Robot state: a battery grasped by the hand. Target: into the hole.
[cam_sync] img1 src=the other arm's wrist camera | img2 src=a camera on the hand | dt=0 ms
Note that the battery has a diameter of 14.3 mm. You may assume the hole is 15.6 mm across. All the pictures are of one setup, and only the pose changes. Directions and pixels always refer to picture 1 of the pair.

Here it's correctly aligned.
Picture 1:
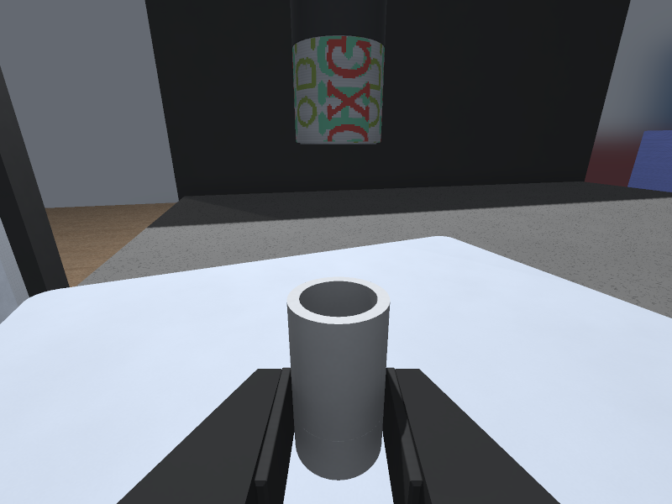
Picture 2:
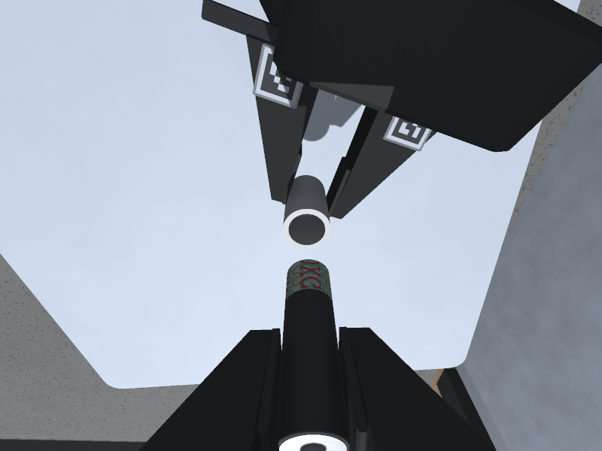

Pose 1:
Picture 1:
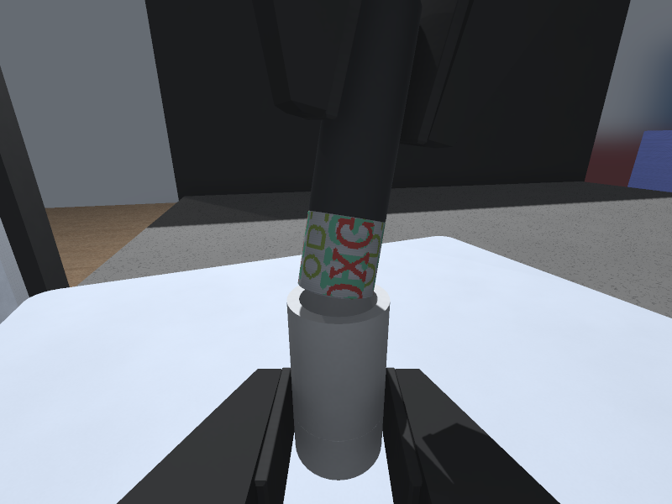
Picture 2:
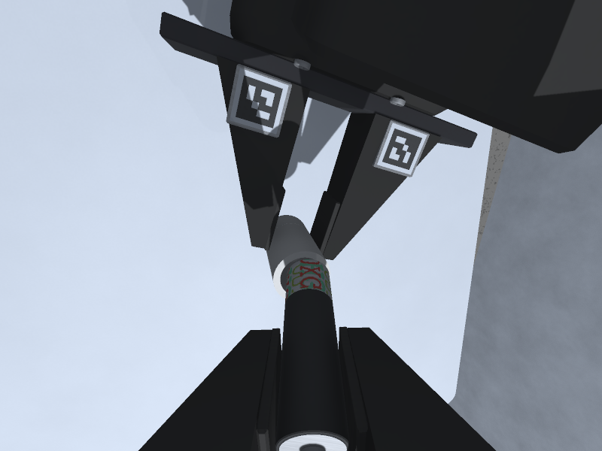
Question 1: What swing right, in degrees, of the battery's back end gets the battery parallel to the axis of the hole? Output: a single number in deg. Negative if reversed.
-9
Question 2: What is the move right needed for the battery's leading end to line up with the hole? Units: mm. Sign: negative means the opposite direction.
+1
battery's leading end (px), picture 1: [335, 289]

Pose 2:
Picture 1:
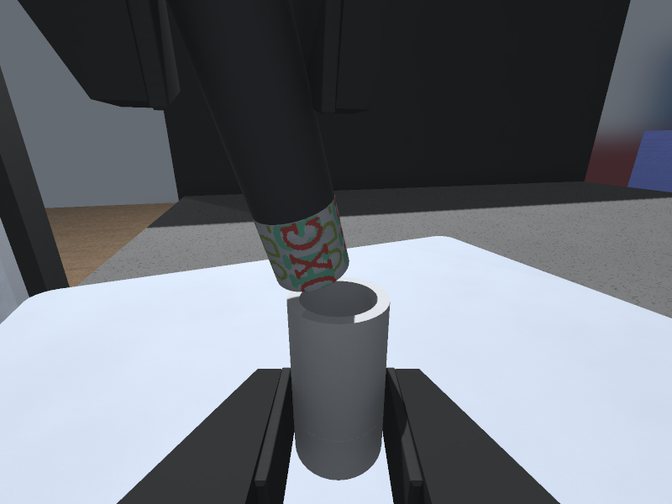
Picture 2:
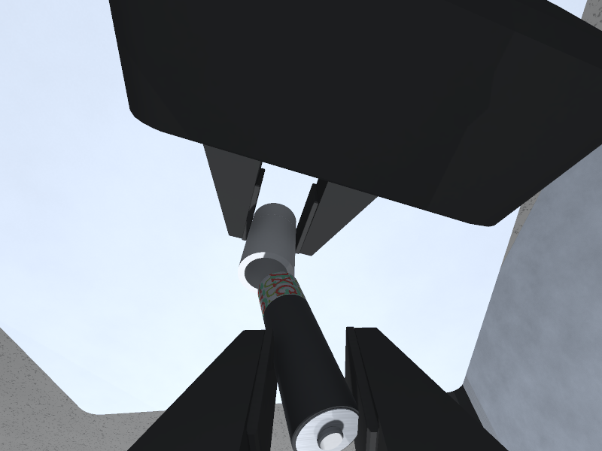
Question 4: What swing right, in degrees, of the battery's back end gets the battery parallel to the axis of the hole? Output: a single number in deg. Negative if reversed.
+12
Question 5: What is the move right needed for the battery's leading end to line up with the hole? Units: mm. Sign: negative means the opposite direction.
+5
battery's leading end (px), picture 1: [313, 268]

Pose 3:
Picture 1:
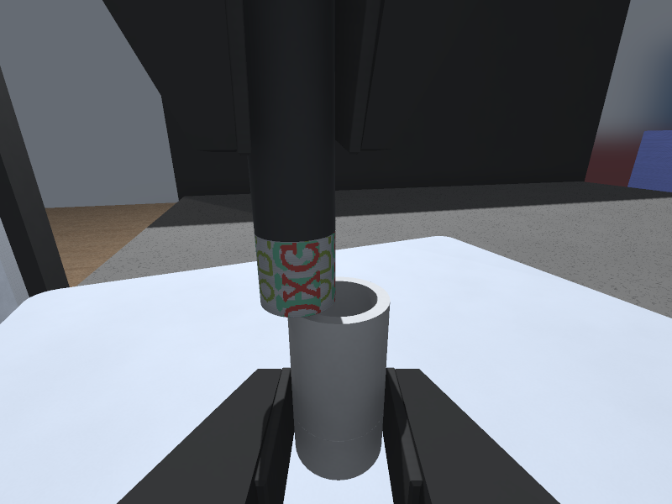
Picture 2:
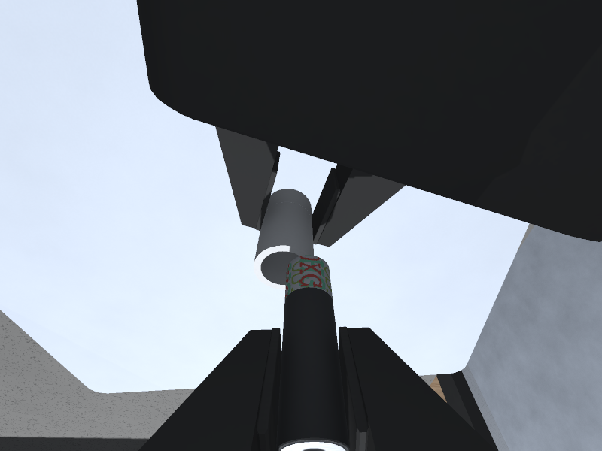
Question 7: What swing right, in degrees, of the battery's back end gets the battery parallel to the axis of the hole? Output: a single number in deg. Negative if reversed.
0
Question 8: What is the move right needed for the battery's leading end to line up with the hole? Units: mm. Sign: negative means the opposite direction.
+8
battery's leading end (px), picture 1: [298, 300]

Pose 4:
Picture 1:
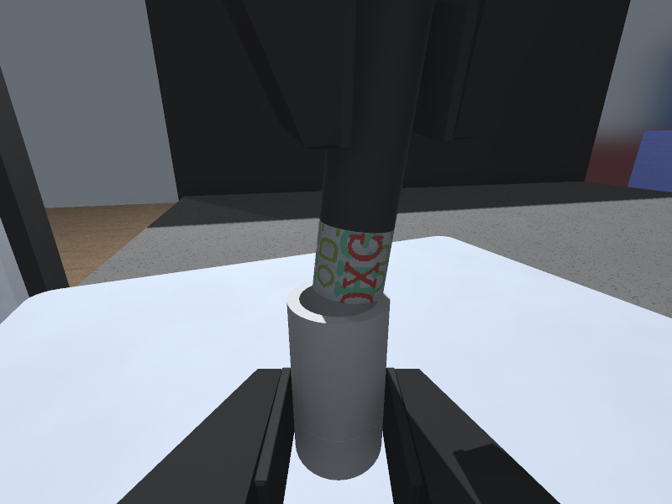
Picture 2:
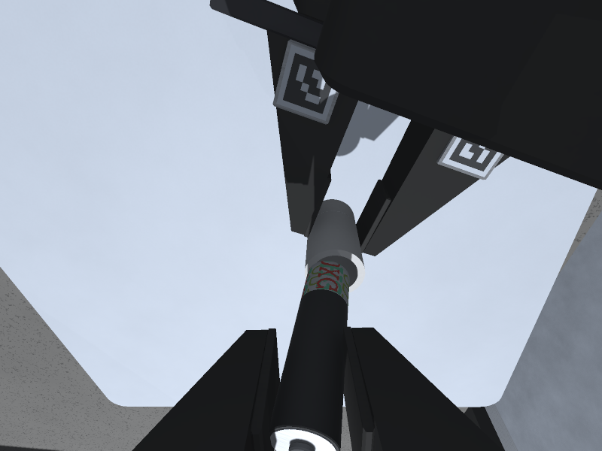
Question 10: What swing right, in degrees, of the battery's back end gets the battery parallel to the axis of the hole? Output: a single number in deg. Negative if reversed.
-7
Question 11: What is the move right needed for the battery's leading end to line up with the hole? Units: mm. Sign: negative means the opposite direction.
-2
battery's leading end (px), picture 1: [347, 289]
